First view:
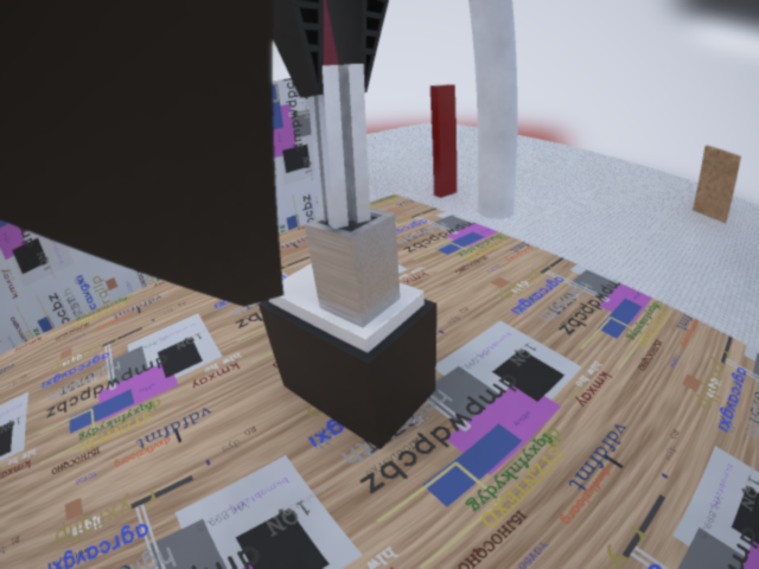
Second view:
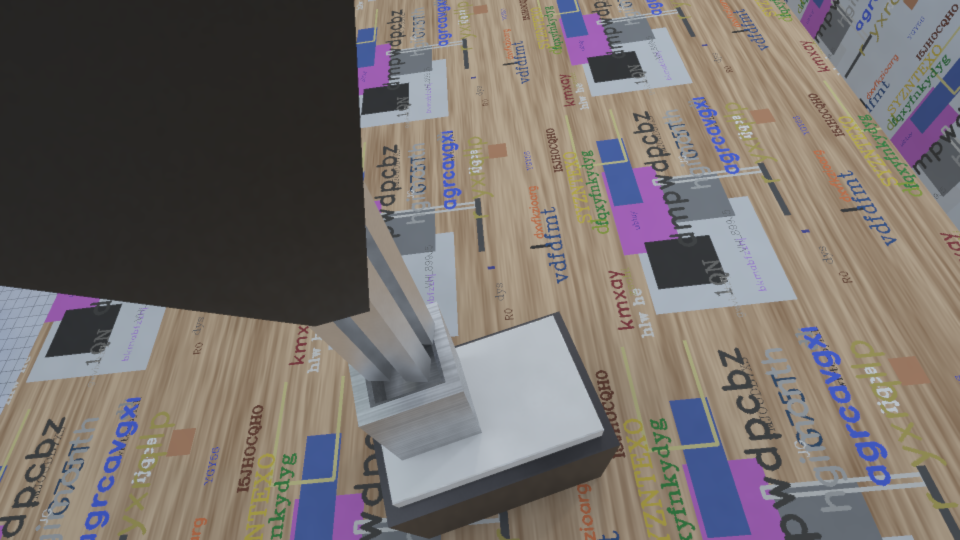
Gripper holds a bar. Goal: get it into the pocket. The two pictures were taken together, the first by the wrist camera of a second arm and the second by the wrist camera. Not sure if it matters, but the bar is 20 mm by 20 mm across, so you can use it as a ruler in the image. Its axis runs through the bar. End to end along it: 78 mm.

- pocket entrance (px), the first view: (349, 218)
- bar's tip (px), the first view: (344, 218)
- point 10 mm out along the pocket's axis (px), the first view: (347, 200)
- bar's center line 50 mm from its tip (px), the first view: (337, 122)
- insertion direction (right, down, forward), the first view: [0.08, 0.85, 0.53]
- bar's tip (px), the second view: (402, 351)
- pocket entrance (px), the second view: (400, 360)
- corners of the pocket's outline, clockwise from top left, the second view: (362, 341), (424, 321), (440, 379), (373, 402)
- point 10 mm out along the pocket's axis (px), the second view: (392, 348)
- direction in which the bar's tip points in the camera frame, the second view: [0.11, 0.49, 0.87]
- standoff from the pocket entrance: 0.6 mm
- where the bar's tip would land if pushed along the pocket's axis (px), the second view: (402, 352)
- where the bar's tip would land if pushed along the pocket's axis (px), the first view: (344, 219)
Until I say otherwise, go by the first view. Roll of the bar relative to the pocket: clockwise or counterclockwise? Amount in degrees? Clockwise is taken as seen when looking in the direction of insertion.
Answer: clockwise, 20.5°
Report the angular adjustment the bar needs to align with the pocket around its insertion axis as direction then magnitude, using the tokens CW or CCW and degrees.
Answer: CCW 20.5
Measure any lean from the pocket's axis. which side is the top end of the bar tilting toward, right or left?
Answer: right
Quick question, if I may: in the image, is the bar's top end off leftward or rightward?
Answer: It is off 2.4° rightward.
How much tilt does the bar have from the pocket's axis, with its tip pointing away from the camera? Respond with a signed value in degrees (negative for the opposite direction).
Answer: -1.2
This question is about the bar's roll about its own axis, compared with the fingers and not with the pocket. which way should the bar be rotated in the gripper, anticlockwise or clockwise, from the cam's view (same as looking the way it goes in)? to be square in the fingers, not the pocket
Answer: anticlockwise
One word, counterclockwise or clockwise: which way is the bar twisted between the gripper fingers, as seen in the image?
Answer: clockwise
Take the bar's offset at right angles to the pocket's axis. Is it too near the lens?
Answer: Yes
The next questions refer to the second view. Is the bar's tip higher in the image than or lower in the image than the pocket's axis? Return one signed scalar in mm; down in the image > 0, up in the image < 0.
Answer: -2.7
